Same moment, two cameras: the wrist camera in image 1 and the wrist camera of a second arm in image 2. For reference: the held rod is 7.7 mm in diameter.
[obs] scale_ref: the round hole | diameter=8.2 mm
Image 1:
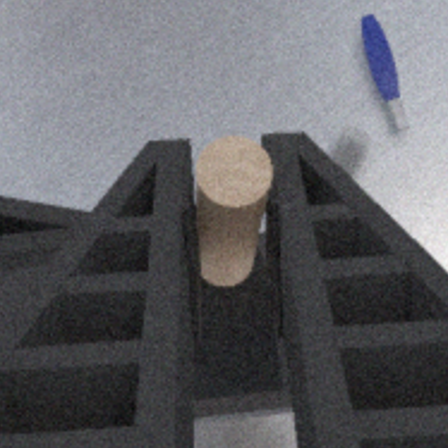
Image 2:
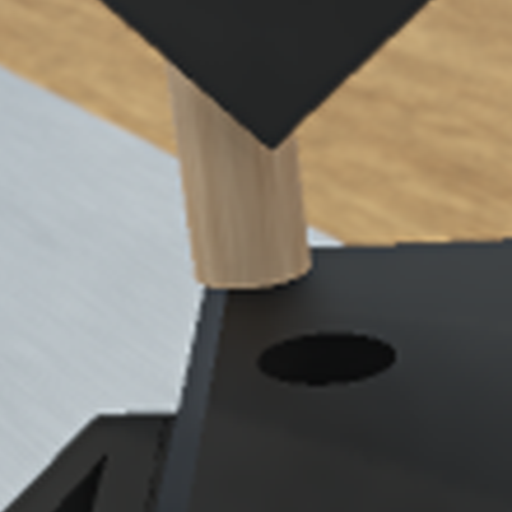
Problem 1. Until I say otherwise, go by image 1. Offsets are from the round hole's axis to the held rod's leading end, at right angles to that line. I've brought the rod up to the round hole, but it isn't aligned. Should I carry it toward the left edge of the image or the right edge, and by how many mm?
The left edge, 14 mm
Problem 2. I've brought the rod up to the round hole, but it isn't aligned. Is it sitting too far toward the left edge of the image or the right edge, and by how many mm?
The right edge, 14 mm
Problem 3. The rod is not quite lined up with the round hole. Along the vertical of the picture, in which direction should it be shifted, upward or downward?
Downward
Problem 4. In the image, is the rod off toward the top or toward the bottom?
Top
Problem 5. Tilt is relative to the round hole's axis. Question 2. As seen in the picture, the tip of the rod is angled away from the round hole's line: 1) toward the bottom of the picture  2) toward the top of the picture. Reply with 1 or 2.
1
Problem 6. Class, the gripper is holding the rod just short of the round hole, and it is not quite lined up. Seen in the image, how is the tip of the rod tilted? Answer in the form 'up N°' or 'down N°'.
down 3.2°
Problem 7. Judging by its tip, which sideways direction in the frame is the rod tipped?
Left
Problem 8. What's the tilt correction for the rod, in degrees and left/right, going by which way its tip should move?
1.8° right
